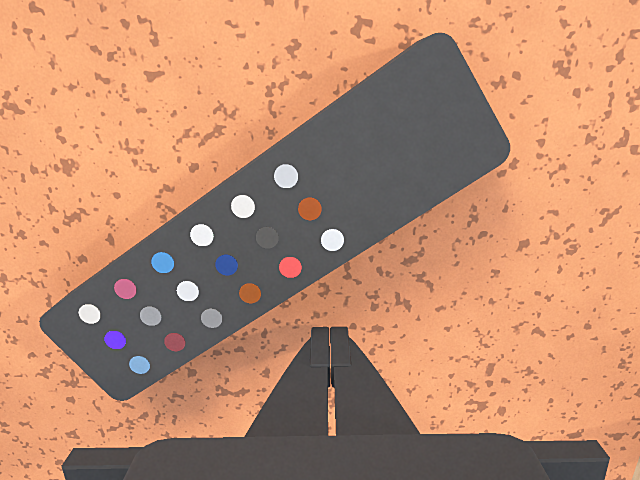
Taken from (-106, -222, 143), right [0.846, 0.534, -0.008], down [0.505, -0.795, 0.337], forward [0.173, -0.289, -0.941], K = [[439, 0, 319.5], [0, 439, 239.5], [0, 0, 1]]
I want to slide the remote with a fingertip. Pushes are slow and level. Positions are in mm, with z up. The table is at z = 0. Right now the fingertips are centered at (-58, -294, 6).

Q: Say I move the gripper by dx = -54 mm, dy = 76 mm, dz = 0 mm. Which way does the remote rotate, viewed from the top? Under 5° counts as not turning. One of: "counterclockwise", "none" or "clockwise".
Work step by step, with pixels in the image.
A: The push goes from (329, 336) to (313, 58).
In the image, it goes mostly up.
The center of mass is at (260, 235).
The push's line passes right of the center of mass.
Pushing up, right of the center of mass, turns it counterclockwise.
Answer: counterclockwise

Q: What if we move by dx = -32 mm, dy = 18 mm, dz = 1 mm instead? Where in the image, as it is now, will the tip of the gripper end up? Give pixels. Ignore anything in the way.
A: (276, 254)
